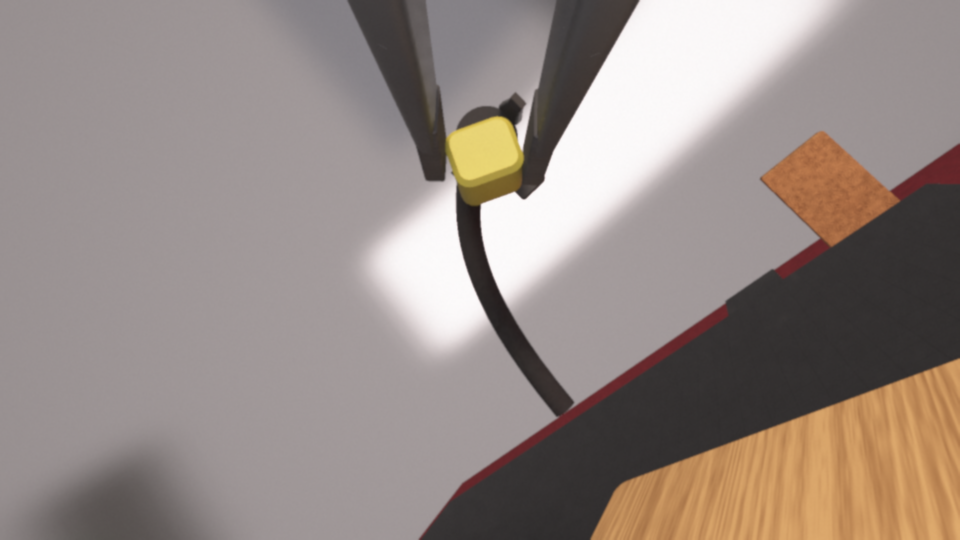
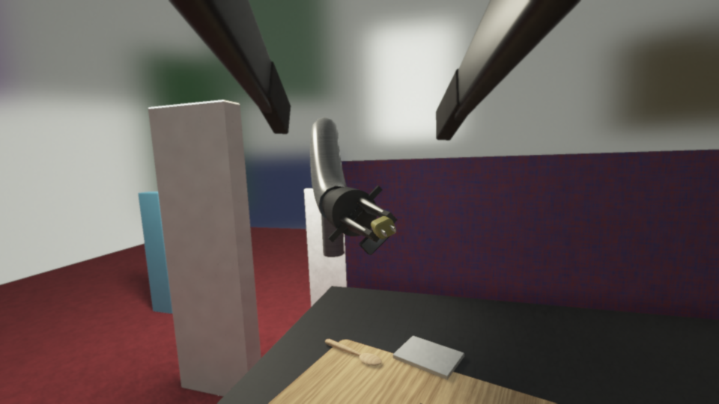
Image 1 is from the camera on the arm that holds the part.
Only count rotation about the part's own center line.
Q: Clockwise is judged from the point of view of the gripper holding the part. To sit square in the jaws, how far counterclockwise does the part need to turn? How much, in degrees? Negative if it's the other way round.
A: -21
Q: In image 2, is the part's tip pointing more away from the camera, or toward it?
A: toward
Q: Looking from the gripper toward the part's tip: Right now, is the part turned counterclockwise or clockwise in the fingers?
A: counterclockwise
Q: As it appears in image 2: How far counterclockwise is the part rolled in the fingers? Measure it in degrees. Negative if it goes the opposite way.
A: -21
